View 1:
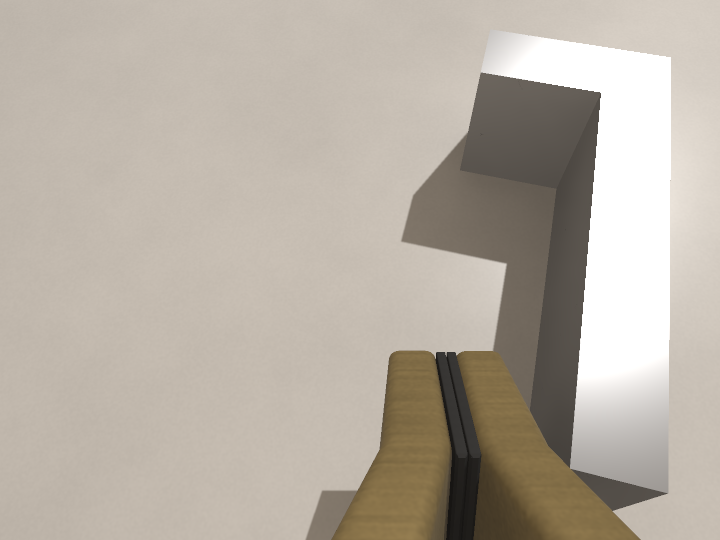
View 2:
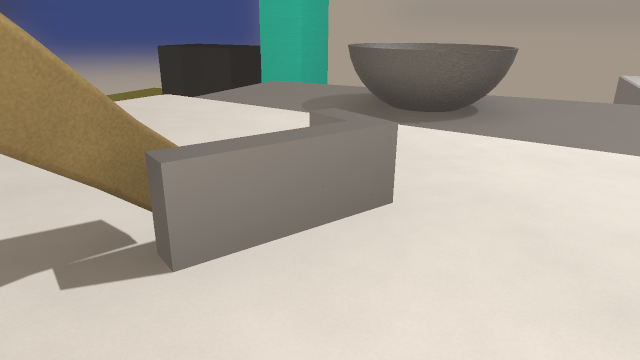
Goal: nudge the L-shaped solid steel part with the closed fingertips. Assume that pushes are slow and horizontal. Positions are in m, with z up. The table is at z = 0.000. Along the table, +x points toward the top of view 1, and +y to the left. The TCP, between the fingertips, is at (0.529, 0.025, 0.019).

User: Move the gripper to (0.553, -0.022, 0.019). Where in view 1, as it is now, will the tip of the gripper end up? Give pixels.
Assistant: (664, 288)

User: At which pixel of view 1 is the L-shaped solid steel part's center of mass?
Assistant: (580, 230)

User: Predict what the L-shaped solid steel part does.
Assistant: It slides, and turns counterclockwise by about 40° (seen from above).

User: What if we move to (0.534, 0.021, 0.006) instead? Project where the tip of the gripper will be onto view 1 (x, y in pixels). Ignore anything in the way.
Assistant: (456, 398)

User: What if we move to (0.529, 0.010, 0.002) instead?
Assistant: (505, 426)

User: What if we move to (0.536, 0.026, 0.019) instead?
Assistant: (438, 368)
